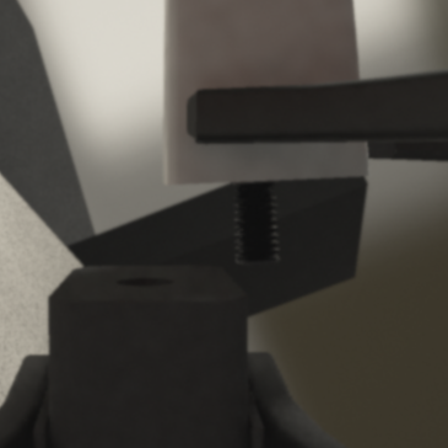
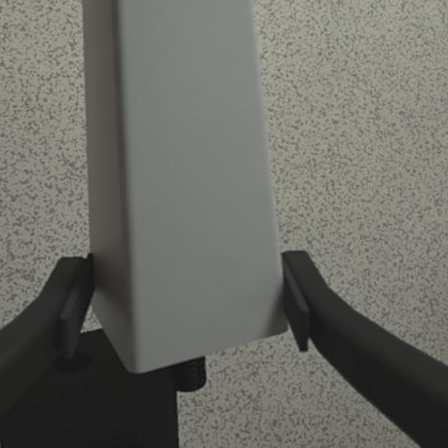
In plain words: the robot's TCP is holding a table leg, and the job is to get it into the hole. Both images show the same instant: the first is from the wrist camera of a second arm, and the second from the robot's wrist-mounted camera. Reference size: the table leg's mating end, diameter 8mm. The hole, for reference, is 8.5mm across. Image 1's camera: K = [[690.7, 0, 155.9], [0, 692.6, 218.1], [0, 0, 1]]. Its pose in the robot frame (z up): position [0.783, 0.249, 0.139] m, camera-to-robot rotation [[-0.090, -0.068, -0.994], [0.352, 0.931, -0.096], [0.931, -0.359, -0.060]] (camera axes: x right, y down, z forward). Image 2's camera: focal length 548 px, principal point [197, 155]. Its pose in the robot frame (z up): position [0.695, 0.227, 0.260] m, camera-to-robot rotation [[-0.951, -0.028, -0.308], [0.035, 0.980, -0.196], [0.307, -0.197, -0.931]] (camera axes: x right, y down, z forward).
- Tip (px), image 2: [188, 382]
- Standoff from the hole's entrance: 0.7 mm
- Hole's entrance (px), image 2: [72, 361]
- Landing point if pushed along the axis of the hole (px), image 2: [188, 385]
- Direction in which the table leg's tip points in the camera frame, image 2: [0.06, 0.99, 0.15]
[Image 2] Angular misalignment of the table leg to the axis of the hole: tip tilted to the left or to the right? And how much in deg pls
Right, 1 degree
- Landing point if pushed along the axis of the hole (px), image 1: [257, 265]
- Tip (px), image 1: [257, 261]
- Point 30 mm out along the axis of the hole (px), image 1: [143, 74]
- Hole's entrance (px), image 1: [145, 281]
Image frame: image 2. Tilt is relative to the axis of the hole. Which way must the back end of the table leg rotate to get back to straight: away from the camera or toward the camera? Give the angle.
Toward the camera, 2°
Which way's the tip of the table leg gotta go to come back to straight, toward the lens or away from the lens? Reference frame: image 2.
Away
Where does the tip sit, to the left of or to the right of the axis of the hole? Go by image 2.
Right
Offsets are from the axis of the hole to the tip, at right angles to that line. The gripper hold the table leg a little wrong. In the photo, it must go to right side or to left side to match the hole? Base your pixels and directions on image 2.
Left side
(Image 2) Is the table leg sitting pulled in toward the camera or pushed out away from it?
Pulled in toward the camera, 14.1 mm.
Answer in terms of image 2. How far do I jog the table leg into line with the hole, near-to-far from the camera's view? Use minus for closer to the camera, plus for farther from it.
+14.1 mm
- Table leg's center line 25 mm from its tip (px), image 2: [180, 266]
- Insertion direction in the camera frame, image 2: [0.03, 0.98, 0.18]
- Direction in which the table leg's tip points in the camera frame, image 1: [0.05, 1.00, 0.06]
